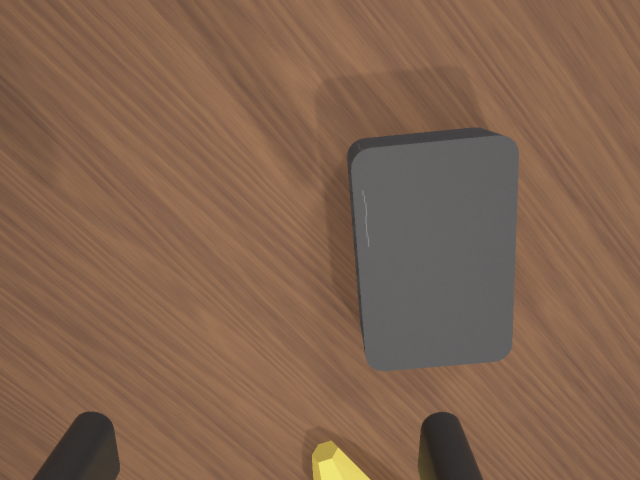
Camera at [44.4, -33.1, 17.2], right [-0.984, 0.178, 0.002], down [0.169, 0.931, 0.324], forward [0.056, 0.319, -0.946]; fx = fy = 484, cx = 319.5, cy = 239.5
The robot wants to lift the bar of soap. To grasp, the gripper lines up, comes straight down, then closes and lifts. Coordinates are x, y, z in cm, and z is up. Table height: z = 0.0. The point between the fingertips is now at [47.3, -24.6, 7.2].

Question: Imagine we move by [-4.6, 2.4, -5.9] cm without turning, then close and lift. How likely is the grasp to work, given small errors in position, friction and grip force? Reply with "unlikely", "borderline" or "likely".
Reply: unlikely

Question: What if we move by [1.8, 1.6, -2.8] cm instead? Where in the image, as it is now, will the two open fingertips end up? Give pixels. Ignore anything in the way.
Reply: [114, 427] and [350, 427]

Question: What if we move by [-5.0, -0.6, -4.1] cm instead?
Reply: [311, 313] and [545, 314]

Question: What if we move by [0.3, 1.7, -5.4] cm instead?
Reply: [181, 375] and [386, 375]

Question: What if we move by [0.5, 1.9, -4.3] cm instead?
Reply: [171, 399] and [387, 399]
